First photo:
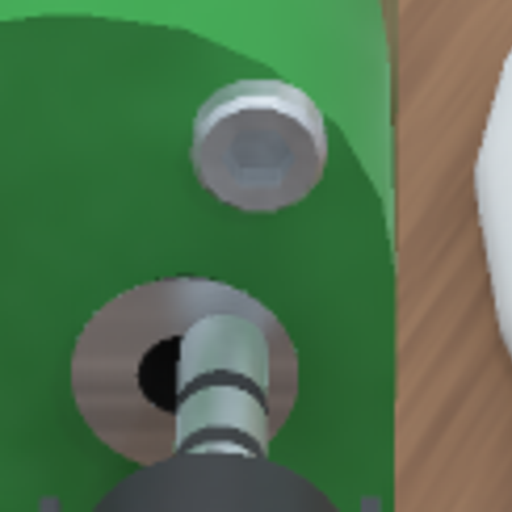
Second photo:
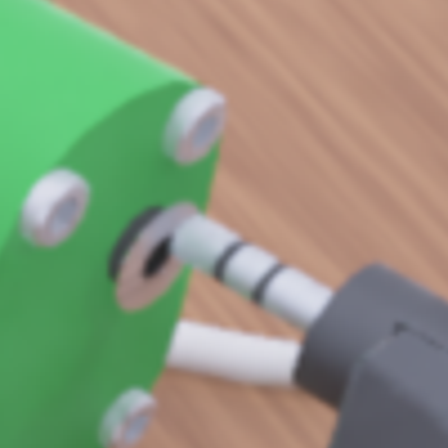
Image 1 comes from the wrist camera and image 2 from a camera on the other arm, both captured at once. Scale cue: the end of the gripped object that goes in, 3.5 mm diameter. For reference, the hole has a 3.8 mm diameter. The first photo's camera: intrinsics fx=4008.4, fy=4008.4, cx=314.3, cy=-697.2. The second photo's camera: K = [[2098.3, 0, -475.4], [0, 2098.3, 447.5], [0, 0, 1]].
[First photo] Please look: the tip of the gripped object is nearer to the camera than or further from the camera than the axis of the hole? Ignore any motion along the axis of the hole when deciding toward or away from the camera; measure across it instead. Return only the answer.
Nearer
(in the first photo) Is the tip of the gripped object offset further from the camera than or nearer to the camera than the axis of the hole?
Nearer
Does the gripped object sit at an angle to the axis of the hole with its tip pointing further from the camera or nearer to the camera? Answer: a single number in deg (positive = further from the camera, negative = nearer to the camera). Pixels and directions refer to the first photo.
-0.3
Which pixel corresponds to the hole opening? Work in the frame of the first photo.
(184, 375)
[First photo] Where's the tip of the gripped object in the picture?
(224, 344)
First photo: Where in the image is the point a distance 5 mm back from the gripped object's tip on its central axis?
(221, 420)
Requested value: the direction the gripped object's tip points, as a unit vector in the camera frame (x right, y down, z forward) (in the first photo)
[0.00, -0.35, 0.94]
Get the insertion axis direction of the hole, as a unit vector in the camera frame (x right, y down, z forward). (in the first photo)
[0.00, -0.34, 0.94]
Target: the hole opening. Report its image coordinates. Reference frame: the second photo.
(158, 257)
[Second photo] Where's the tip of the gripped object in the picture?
(181, 232)
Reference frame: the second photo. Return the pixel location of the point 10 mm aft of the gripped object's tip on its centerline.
(293, 298)
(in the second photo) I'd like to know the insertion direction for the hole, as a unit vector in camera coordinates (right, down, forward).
[-0.62, -0.53, 0.58]
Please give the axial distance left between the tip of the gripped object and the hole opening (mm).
0 mm
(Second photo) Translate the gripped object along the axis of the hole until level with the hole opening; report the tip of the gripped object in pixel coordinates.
(176, 229)
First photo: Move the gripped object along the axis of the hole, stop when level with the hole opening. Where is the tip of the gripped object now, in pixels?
(224, 337)
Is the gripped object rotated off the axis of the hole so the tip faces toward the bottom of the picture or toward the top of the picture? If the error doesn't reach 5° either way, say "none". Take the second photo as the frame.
none
